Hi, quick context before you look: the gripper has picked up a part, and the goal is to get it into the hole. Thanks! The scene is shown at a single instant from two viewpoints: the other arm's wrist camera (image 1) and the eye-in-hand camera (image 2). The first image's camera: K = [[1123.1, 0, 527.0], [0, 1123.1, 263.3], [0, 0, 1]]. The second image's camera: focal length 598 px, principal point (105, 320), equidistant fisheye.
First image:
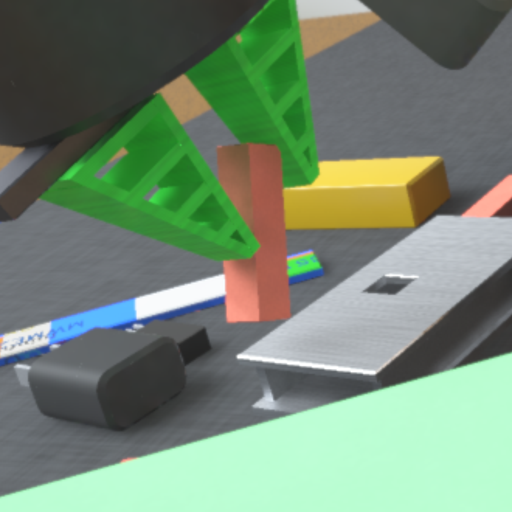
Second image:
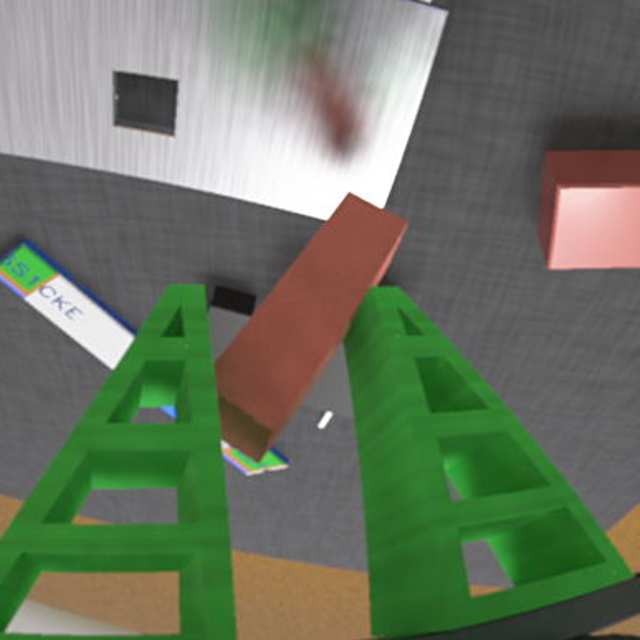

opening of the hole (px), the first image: (390, 284)
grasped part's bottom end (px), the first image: (259, 320)
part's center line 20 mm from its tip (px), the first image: (254, 243)
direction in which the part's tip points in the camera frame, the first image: [0.06, 1.00, 0.02]
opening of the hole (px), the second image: (143, 103)
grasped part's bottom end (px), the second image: (369, 228)
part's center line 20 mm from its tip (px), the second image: (319, 302)
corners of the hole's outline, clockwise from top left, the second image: (112, 70), (177, 80), (174, 136), (112, 125)
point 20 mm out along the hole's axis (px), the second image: (109, 165)
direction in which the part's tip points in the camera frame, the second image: [0.64, -0.65, 0.41]
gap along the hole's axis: 9.5 mm
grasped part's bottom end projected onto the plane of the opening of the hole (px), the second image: (369, 195)
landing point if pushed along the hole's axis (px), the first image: (268, 352)
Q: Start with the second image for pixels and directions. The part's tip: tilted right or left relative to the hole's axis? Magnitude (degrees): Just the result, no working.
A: 21.2 deg right
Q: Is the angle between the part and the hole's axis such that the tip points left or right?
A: right
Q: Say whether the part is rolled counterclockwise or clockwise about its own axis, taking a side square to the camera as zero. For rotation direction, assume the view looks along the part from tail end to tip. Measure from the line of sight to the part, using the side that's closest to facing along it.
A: counterclockwise
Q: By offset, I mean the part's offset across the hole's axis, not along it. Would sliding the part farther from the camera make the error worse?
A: Yes
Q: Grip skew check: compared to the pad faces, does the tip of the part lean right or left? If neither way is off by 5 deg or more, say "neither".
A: right
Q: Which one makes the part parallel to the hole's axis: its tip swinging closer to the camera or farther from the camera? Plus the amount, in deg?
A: 6.2 deg farther
